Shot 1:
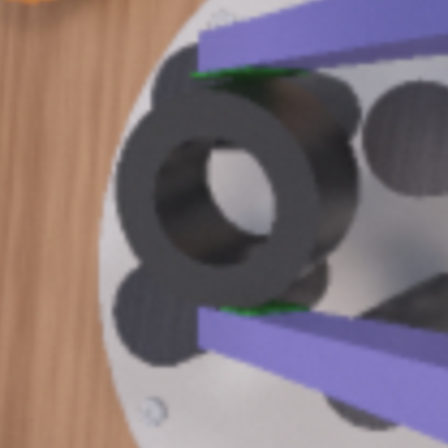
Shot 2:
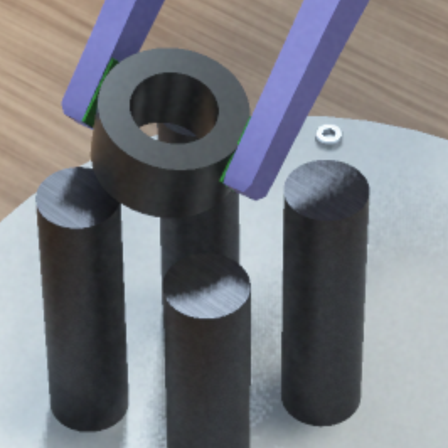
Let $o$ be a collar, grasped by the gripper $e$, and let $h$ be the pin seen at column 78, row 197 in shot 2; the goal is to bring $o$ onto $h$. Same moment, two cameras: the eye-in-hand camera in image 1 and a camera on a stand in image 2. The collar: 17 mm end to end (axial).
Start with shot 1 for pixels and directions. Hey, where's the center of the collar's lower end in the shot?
[262, 177]

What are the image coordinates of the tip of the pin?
[200, 96]

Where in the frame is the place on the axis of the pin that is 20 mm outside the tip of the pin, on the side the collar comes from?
[141, 88]

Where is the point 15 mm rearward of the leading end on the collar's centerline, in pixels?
[217, 199]

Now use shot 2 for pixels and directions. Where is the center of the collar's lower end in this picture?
[164, 157]

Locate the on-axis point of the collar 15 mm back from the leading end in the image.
[173, 113]

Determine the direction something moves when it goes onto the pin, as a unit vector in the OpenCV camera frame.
[0.06, 0.72, 0.69]

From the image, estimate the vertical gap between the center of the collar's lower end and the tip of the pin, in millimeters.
6.7 mm

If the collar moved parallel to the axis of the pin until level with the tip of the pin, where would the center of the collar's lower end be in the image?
[165, 181]

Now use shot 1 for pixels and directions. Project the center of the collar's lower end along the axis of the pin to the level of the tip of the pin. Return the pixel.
[278, 176]

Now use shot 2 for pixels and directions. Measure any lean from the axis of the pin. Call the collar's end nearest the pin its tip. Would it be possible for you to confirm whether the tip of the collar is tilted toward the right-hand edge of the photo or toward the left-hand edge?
It is tilted toward the left-hand edge.

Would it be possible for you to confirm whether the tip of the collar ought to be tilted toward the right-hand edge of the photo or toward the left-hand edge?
It ought to be tilted toward the right-hand edge.

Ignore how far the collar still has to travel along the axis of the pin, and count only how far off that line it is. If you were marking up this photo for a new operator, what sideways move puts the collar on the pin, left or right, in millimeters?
Left, 17.8 mm

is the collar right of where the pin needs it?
yes

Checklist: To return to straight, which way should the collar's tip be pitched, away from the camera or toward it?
The tip should be pitched 9° toward the camera.

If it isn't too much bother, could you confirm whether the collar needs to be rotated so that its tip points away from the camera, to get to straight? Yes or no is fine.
No

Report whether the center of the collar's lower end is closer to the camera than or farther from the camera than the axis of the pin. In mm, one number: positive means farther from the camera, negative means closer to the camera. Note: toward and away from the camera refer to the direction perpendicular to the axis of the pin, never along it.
3.6

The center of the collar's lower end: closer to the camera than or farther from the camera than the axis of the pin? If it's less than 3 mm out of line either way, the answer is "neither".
farther

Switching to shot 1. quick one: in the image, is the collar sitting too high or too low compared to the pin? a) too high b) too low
b

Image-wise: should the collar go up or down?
Up
